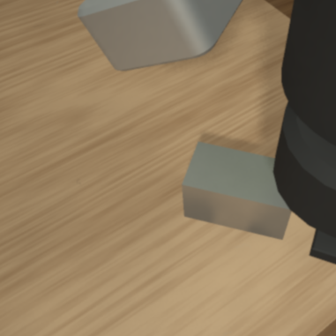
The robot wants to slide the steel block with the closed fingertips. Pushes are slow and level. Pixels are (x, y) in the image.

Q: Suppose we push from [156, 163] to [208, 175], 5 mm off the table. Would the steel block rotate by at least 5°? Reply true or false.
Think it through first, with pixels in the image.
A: In the image, it goes mostly right.
The center of mass is at [240, 191]. Projected to the push's height, it's at [239, 201].
The push's line passes above the center of mass.
Pushing right, above the center of mass, turns it clockwise.
Answer: true
